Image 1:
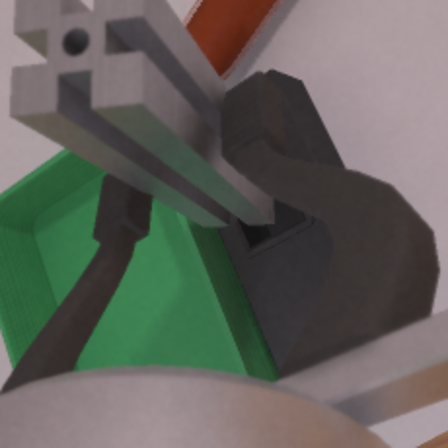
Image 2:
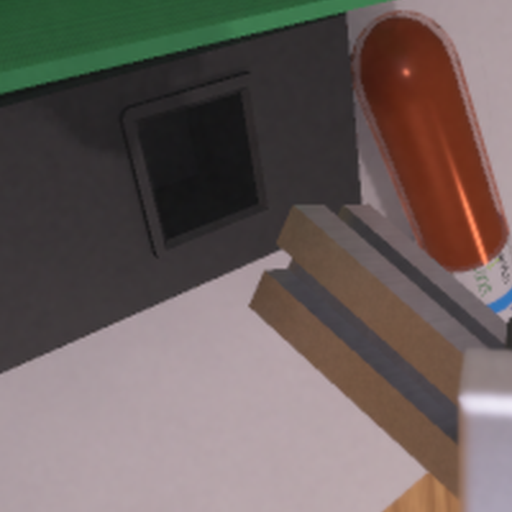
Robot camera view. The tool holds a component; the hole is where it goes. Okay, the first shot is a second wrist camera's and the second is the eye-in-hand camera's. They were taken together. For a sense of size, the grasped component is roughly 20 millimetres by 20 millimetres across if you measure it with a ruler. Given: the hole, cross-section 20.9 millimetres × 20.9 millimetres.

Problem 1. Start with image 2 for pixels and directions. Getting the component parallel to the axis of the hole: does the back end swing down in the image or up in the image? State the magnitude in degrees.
Up, 14 deg
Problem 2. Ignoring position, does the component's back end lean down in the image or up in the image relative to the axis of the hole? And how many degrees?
Down, 14 deg
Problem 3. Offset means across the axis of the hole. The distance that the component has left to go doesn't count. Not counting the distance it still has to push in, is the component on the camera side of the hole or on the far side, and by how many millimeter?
On the far side, 5 mm.
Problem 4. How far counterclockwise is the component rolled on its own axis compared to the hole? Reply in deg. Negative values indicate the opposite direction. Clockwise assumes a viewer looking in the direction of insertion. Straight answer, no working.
-22
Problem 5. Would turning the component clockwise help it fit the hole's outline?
No.
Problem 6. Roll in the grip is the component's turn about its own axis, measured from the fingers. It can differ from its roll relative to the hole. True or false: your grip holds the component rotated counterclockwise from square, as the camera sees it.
False
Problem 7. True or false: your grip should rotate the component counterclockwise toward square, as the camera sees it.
True
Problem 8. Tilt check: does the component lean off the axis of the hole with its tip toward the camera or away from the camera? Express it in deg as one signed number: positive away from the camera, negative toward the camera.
-13
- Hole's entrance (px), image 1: (261, 203)
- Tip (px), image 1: (238, 190)
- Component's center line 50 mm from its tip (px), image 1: (188, 145)
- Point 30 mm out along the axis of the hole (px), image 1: (212, 202)
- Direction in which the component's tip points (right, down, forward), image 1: [0.27, 0.19, 0.94]
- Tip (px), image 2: (310, 254)
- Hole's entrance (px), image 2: (207, 168)
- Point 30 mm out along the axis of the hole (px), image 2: (320, 223)
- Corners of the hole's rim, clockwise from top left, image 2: (142, 125), (245, 93), (262, 205), (170, 242)
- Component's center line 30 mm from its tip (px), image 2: (433, 364)
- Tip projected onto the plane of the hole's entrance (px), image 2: (214, 205)
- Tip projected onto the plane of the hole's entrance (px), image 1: (278, 193)
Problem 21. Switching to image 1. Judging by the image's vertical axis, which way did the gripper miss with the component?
Up
